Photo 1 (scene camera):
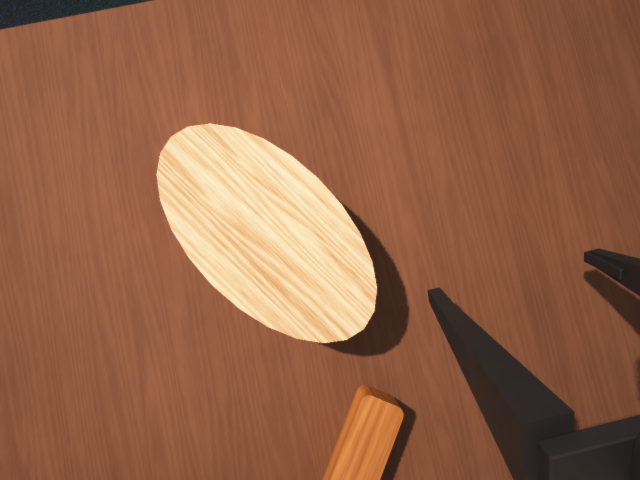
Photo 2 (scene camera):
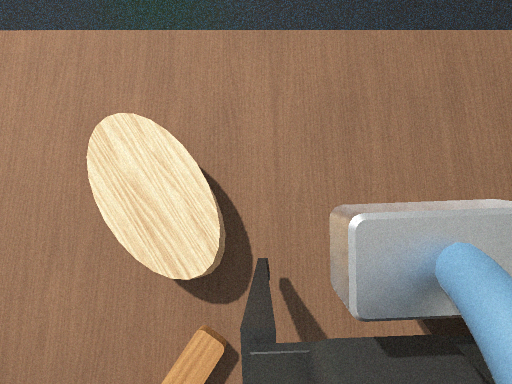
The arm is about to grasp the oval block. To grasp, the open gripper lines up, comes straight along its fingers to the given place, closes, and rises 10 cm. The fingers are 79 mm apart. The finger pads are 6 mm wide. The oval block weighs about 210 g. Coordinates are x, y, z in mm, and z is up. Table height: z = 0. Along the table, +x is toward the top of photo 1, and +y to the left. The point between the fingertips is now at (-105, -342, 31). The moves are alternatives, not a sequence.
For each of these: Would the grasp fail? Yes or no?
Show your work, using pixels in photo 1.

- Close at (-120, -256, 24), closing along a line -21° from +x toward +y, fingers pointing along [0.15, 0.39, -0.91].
Open fingertips: (322, 369) and (373, 233)
Their height above the table: 24 mm
Way in: clear.
The fingers overlap it by 24 mm from their tips.
They meet a corner or a slope.
That's too steep for friction to hold.
Answer: Yes

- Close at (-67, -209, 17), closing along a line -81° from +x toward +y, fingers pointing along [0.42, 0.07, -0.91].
Open fingertips: (196, 218) and (332, 196)
Their height above the table: 17 mm
Way in: a finger hits the oval block at (340, 215).
Answer: Yes
